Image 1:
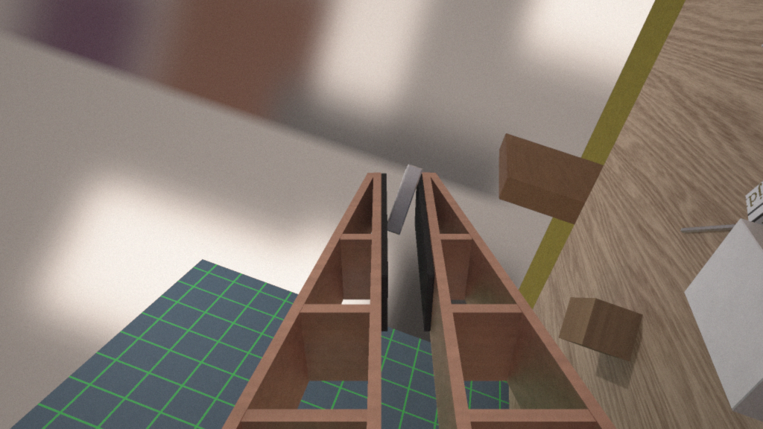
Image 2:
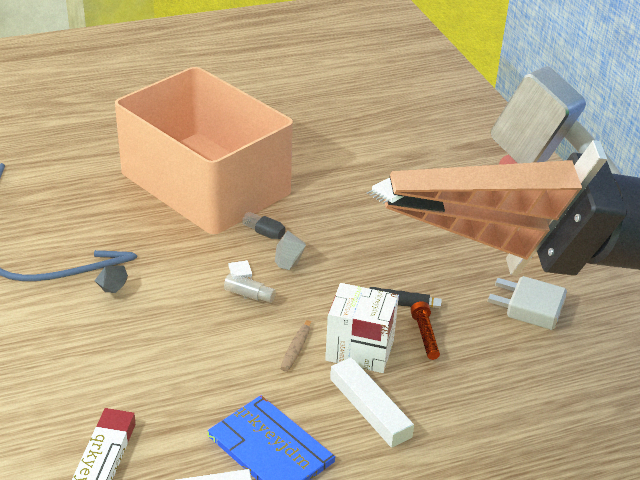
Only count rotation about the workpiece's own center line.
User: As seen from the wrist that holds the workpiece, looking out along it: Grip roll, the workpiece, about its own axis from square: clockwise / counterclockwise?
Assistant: Clockwise

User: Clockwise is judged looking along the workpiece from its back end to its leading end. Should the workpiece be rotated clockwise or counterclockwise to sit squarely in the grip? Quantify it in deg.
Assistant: Counterclockwise, 19 degrees
